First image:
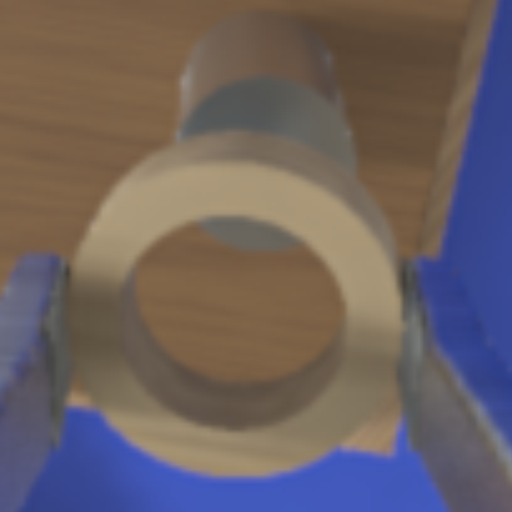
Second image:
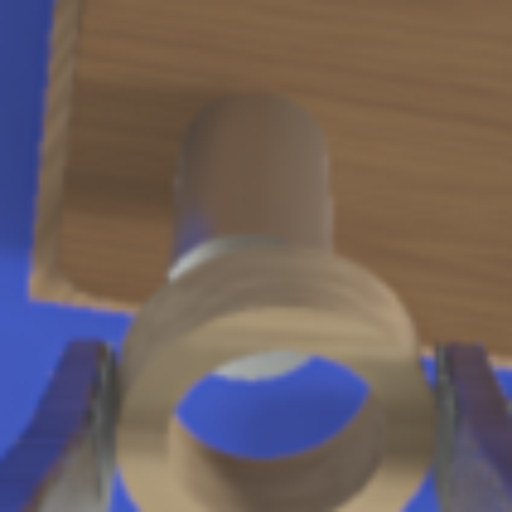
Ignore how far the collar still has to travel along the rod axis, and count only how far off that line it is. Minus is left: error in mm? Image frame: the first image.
-3.3 mm
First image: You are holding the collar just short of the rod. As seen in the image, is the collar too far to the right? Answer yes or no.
No
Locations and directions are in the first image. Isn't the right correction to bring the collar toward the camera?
Yes
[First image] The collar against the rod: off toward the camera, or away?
away
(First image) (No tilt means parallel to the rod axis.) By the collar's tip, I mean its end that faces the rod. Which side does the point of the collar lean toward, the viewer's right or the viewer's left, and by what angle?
The viewer's right, 5°
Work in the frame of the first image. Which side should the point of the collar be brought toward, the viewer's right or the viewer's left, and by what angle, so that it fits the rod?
The viewer's left, 5°
